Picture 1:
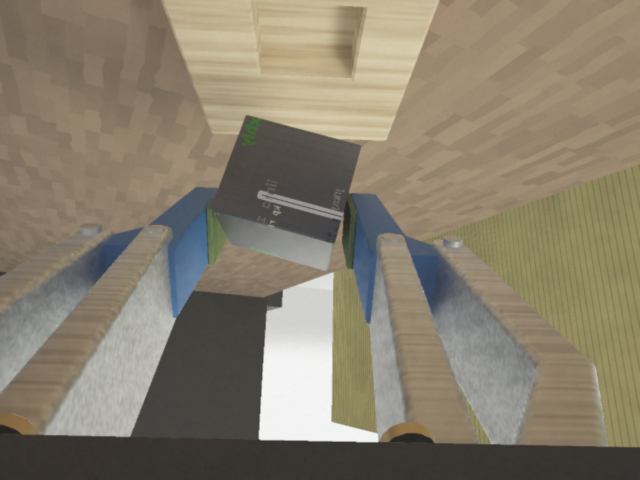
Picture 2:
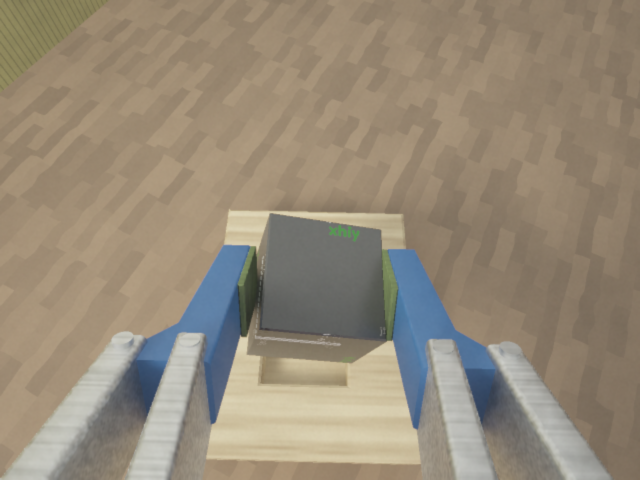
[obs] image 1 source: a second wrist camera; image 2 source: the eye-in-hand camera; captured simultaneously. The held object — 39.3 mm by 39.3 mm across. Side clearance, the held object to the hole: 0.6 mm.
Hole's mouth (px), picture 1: (306, 46)
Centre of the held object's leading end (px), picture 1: (303, 156)
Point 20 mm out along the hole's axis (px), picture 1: (304, 89)
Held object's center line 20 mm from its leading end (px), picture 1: (287, 205)
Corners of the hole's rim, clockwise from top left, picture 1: (250, 3), (363, 9), (351, 80), (260, 76)
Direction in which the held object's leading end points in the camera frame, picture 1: [0.26, -0.92, 0.30]
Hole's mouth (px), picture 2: (305, 340)
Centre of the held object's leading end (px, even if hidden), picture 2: (302, 307)
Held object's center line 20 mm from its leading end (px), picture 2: (315, 290)
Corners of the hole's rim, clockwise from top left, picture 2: (267, 300), (347, 302), (347, 385), (260, 383)
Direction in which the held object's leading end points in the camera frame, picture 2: [-0.25, 0.45, 0.86]
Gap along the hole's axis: 49 mm
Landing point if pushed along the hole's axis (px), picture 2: (304, 341)
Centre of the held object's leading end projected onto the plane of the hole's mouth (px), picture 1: (307, 46)

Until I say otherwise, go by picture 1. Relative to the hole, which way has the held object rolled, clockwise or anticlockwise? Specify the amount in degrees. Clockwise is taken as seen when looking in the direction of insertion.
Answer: 0°

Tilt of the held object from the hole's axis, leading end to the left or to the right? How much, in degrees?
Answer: 14° right

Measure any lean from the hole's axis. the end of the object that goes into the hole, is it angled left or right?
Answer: right

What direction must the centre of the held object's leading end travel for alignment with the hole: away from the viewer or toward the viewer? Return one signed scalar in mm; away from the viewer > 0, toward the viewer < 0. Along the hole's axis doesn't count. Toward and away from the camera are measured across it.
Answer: 0

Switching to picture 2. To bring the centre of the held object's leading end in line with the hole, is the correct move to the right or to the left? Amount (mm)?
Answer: 1 mm right

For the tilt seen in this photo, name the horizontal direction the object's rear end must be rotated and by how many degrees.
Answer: Left, 14°

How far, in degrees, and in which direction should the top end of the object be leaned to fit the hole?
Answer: 14° to the left
